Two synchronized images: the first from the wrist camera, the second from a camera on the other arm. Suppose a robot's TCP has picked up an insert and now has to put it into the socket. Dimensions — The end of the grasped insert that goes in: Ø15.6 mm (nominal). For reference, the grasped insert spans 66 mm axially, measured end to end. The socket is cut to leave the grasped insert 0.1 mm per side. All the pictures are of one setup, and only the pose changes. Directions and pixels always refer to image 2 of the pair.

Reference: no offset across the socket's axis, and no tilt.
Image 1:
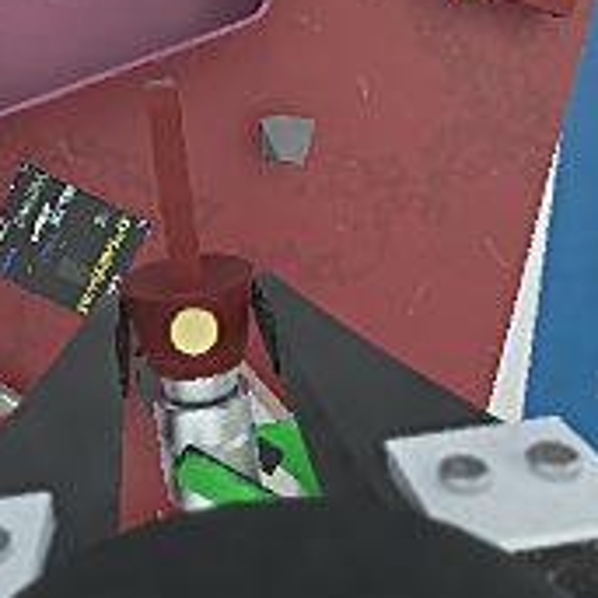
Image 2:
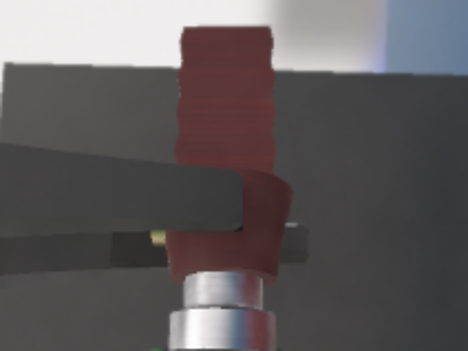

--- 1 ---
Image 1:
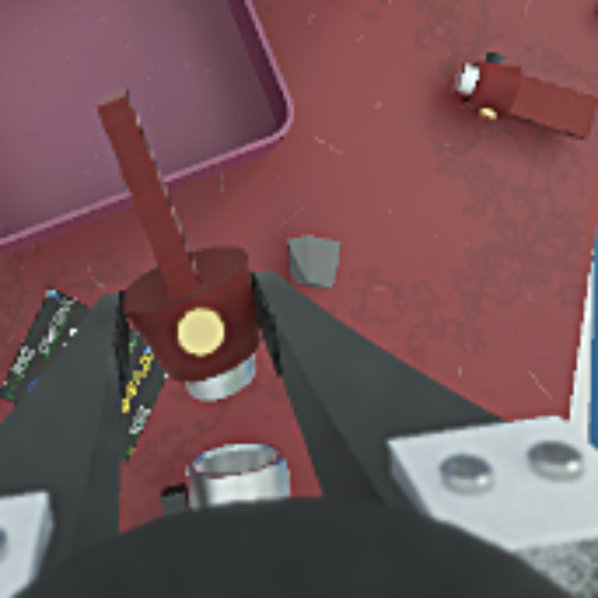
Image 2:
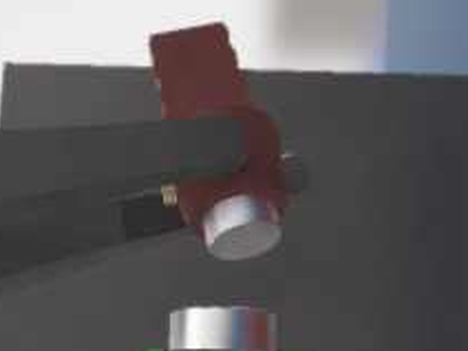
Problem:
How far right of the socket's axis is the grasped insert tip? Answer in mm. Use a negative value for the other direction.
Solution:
+4.5
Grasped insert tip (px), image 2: [245, 241]
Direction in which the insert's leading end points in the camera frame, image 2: [0.19, 0.83, -0.52]

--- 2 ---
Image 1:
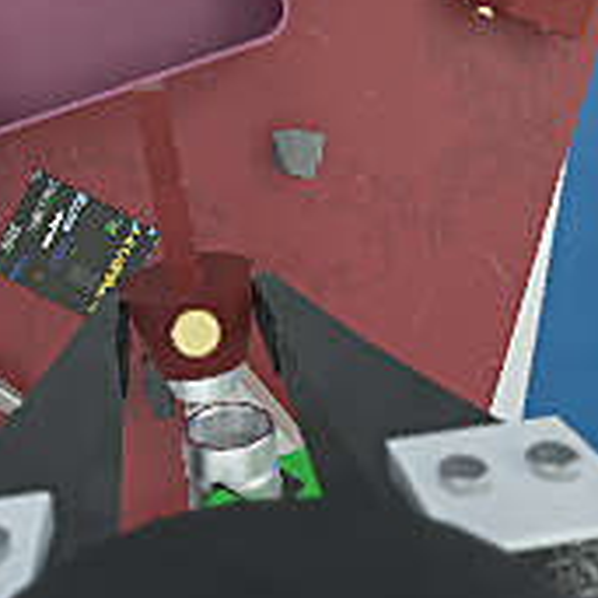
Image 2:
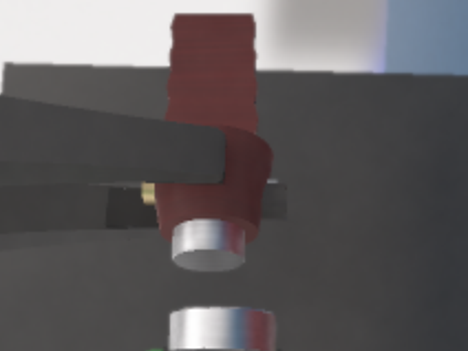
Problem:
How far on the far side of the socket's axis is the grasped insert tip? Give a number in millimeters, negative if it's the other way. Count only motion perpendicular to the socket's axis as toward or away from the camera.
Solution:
+3.8
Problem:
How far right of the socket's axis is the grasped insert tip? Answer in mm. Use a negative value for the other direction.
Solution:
-3.2
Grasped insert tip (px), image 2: [208, 261]
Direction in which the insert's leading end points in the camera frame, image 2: [-0.03, 0.92, -0.38]
